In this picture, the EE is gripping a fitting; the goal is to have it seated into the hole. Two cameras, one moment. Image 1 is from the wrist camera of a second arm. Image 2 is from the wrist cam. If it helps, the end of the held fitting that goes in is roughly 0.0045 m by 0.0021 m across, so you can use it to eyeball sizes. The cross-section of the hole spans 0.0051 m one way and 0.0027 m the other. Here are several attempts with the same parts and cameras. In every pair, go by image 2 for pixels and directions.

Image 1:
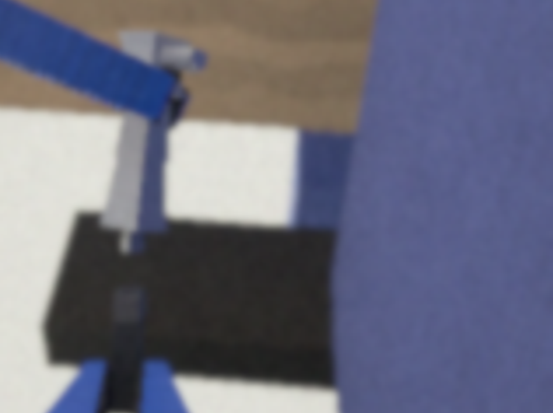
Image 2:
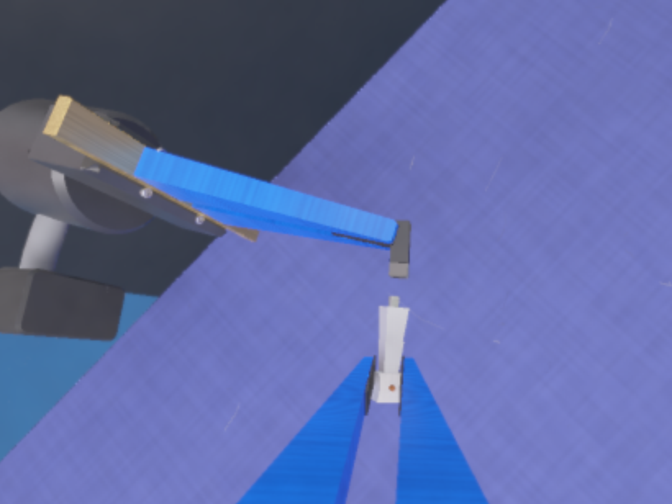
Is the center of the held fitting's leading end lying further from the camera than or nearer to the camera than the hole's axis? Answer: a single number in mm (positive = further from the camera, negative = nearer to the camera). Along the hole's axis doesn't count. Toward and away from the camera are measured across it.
0.5

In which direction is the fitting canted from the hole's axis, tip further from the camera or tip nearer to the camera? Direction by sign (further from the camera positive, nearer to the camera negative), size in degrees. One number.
-6

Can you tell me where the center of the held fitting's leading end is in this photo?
(394, 296)

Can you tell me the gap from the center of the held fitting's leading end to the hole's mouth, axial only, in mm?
7.9

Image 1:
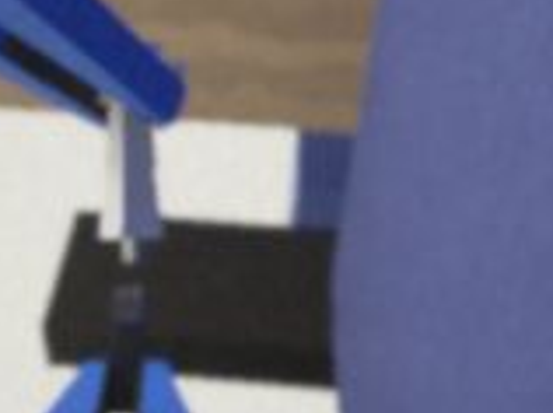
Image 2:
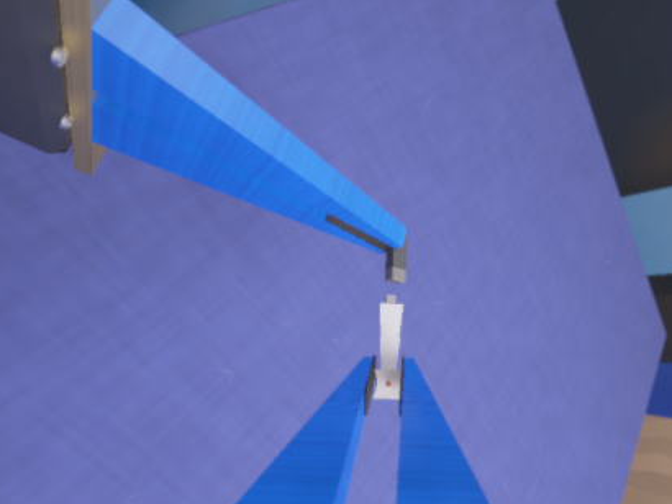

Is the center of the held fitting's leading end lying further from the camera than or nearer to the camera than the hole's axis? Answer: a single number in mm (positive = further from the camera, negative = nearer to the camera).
-0.7

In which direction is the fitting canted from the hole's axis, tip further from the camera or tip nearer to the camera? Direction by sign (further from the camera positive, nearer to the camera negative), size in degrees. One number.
2

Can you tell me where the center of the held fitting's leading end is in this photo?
(390, 295)

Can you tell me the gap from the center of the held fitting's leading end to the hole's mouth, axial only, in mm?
6.1

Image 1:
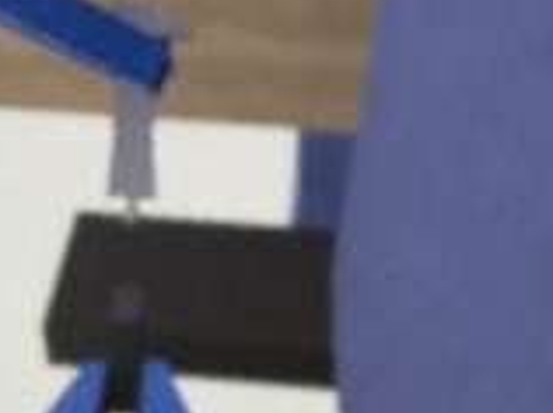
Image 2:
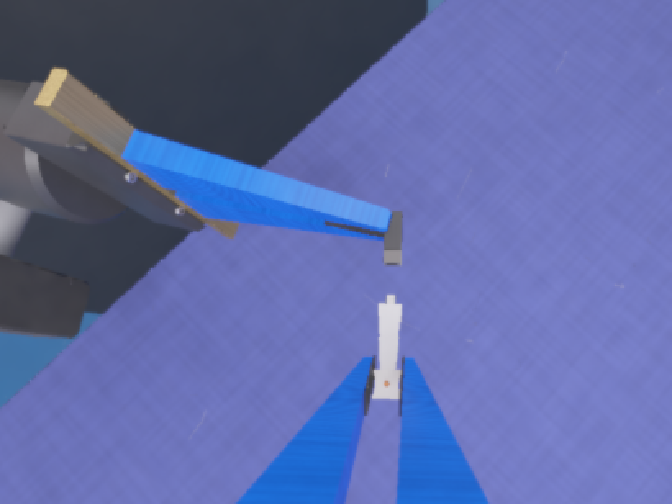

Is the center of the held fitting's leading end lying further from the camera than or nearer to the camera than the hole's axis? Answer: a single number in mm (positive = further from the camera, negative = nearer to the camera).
0.0

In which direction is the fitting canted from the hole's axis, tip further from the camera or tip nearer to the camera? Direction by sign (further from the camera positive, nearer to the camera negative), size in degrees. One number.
0

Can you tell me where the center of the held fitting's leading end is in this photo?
(390, 295)

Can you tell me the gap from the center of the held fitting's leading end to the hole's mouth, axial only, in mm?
13.7

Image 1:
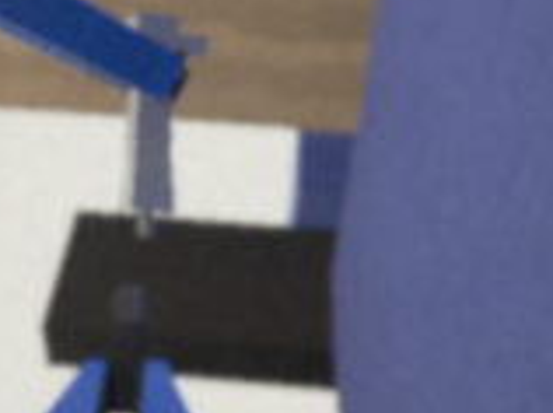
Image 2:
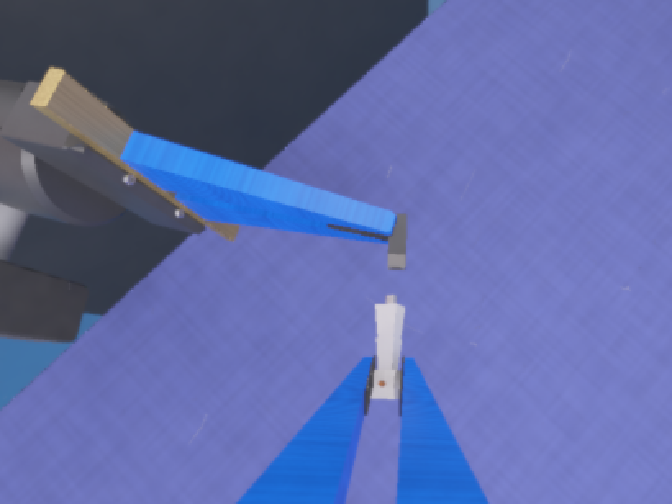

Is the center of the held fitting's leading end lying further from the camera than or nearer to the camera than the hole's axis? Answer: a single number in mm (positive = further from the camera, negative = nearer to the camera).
3.3

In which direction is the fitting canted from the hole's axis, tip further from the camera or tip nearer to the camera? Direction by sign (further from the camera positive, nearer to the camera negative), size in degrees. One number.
0

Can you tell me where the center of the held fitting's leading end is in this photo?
(390, 295)

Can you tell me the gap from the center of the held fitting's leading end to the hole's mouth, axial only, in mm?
11.0

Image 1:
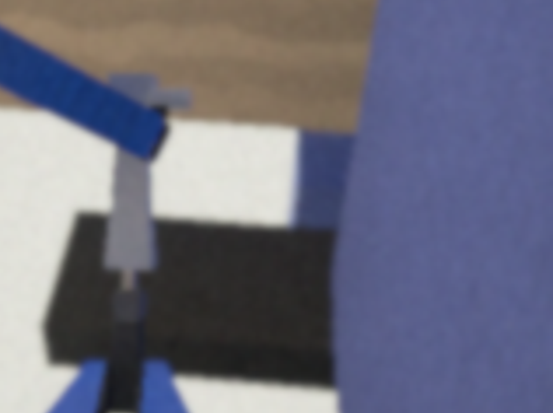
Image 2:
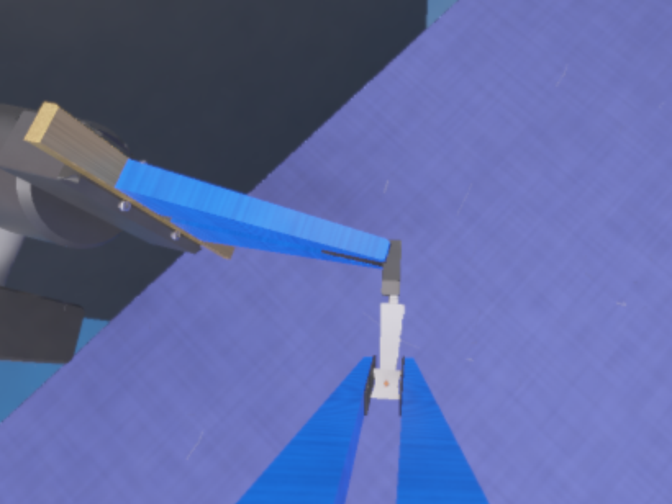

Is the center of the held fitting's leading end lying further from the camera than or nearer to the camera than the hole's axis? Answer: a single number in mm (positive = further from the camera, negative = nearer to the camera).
-0.1

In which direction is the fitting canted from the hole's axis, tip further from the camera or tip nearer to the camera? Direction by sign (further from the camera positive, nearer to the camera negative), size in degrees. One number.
0

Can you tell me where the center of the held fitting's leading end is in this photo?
(393, 295)

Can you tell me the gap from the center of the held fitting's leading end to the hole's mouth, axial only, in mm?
0.2

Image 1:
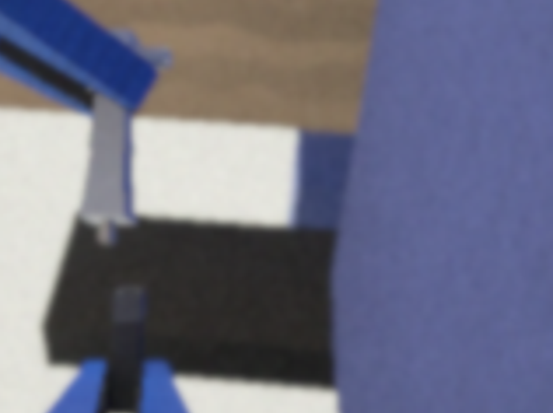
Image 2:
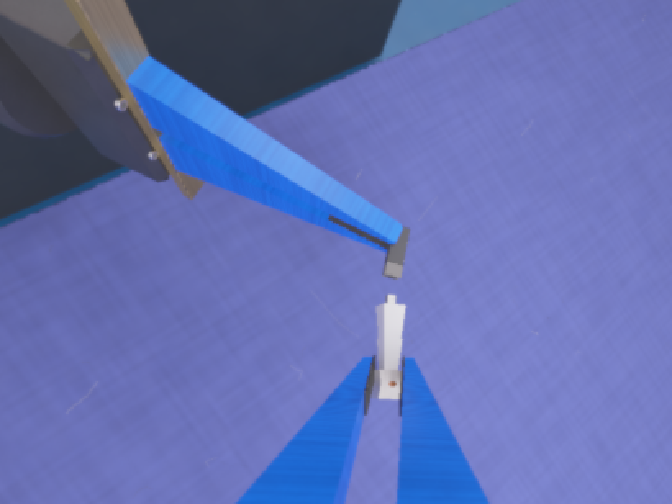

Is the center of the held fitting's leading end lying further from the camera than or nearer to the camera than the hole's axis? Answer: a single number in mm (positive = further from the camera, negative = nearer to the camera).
-4.6

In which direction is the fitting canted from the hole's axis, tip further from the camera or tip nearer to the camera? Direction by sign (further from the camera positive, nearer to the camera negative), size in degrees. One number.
-2

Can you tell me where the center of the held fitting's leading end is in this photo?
(391, 295)

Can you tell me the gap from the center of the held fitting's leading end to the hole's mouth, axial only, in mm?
9.4
